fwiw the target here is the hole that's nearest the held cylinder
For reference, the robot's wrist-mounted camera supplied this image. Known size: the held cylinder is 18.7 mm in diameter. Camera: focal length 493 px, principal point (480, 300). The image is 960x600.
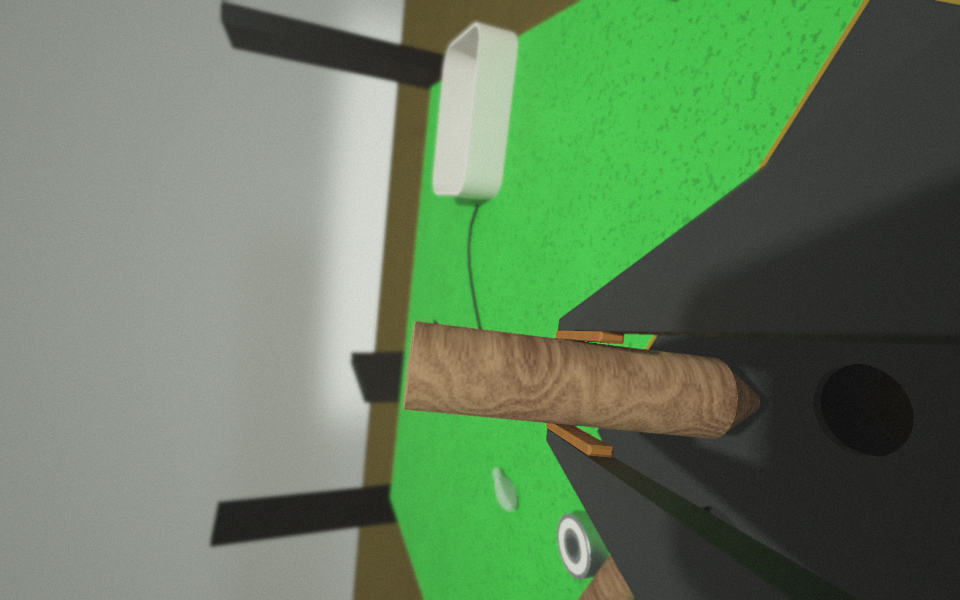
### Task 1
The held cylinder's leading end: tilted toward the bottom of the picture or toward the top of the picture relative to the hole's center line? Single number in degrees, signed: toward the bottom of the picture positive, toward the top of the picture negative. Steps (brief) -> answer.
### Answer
Leading end at (753, 402)
50 mm back along its center line: (552, 380)
If it were straight, that would be at (573, 411)
The difference has a component of 34.8 px toward the top of the picture
At about 4.85 px/mm, that's 34.8 / 4.85 = 7.2 mm
Its rear end leans asin(7.2 / 50) = 8° that way, so its leading end points toward the bottom of the picture
Answer: 8
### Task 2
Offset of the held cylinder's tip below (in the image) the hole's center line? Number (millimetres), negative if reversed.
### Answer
-3.0
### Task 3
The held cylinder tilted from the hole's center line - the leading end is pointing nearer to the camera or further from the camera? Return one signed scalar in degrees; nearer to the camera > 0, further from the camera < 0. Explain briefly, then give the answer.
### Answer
If it were straight, the held cylinder would be seen about 39° from end-on
It's seen about 51° from end-on
Its rear end leans 51 - 39 = 12° further from the camera, so its leading end points nearer to the camera
Answer: 12
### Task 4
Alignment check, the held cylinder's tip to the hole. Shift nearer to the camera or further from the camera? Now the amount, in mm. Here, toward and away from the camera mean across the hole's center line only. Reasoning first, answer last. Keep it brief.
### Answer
Leading end at (753, 402), hole at (859, 409)
Gap along the axis ≈ 11.5 mm
Pushed straight in, it lands at (786, 400)
Its miss has a component of 69.7 px further from the camera
Scale that way ≈ 4.3 px/mm
Offset = 69.7 / 4.3 = 16.2 mm
Answer: 16.2 mm nearer
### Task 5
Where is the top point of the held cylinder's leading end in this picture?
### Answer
(752, 392)
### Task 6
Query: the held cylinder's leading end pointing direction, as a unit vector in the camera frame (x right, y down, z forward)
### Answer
[0.98, 0.13, 0.16]
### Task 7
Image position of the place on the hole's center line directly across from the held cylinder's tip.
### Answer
(824, 412)
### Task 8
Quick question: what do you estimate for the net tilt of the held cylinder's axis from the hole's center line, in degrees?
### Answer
14
